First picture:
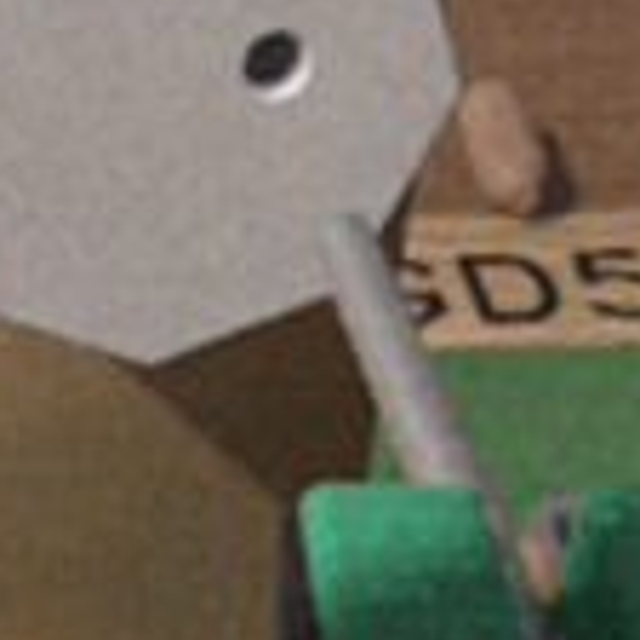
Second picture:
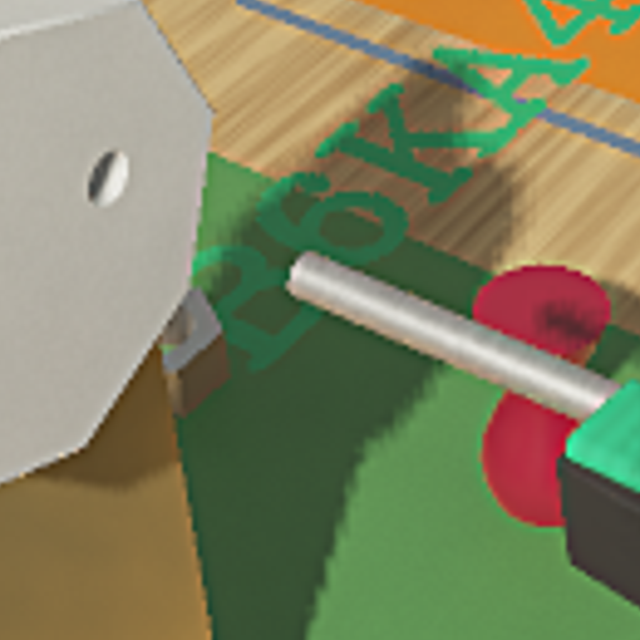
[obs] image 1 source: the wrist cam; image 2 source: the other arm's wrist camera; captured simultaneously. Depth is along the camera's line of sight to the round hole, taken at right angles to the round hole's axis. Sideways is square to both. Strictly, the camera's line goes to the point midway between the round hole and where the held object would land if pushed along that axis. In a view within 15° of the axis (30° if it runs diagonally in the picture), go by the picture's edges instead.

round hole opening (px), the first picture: (276, 65)
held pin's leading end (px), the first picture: (343, 239)
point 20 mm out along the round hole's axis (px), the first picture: (320, 190)
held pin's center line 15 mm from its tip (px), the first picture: (401, 374)
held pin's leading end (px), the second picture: (301, 273)
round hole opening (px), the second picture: (108, 178)
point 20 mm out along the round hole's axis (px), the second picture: (279, 253)
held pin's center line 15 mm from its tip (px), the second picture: (449, 337)
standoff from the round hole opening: 20.7 mm
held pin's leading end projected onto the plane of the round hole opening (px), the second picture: (126, 195)
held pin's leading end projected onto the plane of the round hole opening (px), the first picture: (295, 106)

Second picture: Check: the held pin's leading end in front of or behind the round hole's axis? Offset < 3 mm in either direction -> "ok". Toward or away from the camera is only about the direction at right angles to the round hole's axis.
behind

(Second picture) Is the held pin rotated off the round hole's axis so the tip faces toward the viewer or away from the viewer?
toward

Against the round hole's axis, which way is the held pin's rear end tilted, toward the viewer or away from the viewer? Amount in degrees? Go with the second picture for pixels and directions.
6° away
